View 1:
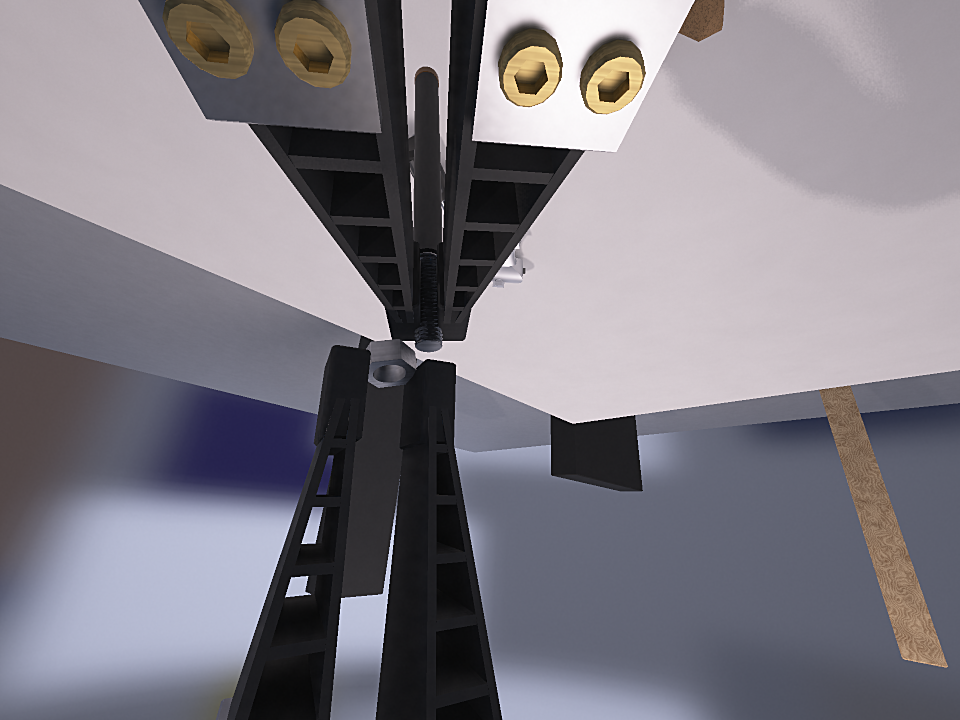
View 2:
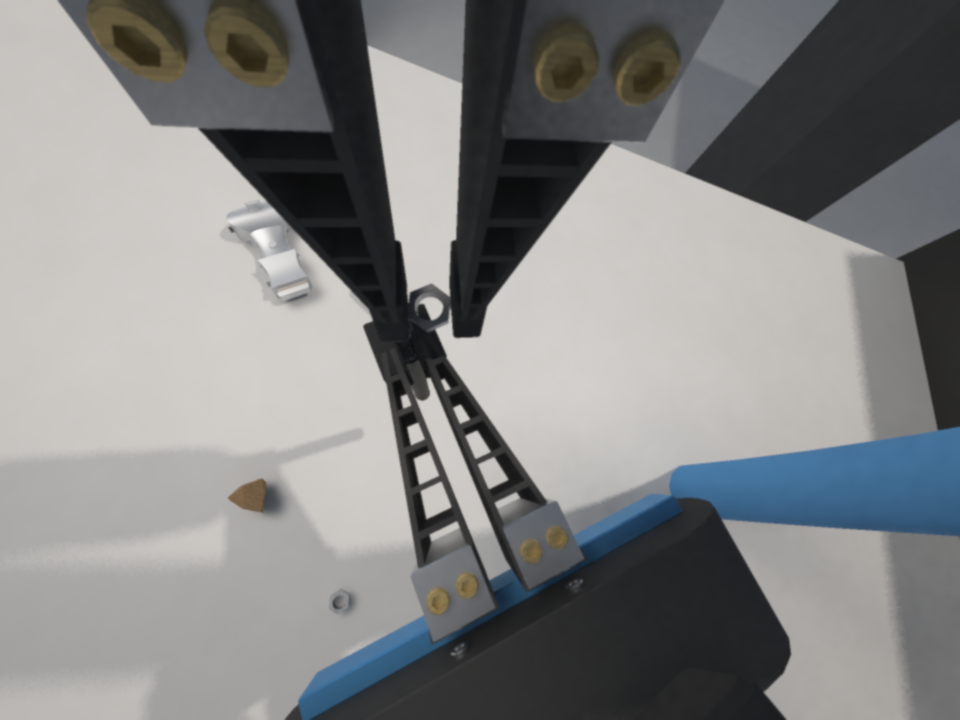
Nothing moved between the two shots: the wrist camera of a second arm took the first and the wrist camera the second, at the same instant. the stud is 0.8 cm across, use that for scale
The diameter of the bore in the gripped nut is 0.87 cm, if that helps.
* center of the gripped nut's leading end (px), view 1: x=388, y=353
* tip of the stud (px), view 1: x=428, y=346
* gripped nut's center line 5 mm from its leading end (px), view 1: x=389, y=368
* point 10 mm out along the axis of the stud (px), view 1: x=428, y=380
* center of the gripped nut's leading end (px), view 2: x=430, y=310
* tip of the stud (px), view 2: x=399, y=325
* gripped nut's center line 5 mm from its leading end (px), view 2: x=429, y=307
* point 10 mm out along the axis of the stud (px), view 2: x=395, y=314
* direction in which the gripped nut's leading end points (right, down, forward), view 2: [-0.07, 0.04, 1.00]
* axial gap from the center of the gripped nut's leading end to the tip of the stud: 2 mm
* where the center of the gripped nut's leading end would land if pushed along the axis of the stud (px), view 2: x=430, y=312
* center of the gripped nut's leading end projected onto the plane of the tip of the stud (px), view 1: x=388, y=347
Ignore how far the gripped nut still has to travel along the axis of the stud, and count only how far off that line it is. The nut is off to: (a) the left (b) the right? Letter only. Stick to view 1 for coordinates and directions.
a
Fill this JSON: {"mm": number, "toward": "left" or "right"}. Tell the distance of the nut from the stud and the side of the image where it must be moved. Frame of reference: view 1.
{"mm": 11, "toward": "right"}
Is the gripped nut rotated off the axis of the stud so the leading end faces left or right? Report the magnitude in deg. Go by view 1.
6 degrees left
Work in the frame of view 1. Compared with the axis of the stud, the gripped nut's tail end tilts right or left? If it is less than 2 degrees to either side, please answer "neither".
right
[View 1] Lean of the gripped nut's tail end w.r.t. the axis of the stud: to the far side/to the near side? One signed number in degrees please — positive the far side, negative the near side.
-11
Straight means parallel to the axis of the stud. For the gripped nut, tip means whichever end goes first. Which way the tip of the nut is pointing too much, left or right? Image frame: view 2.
It points too much to the right.
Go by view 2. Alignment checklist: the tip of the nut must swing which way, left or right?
left
